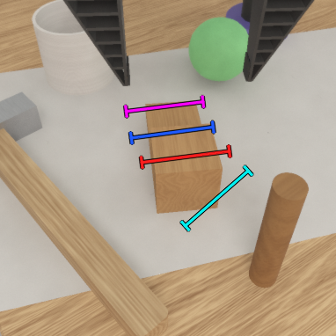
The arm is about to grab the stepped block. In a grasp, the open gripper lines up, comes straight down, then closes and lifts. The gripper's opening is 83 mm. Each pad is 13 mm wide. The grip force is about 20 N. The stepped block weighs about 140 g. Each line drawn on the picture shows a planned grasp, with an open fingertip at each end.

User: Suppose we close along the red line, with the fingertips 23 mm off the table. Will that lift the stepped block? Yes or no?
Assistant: Yes
